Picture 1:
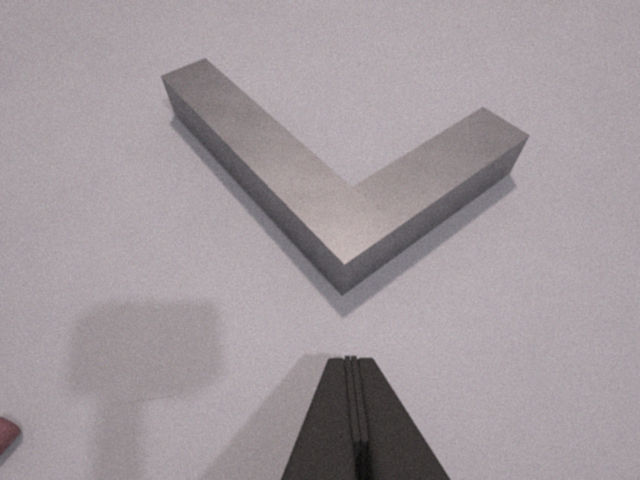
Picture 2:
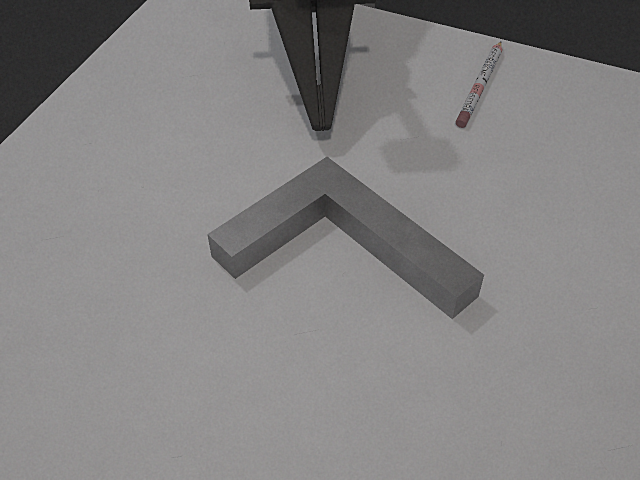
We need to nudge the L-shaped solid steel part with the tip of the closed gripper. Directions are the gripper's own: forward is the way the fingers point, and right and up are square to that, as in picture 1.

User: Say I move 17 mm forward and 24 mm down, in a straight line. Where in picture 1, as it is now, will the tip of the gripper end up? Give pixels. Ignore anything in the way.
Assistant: (346, 398)

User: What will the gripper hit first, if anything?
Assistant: The table

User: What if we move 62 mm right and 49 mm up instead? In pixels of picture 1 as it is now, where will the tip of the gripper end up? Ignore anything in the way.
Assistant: (572, 229)
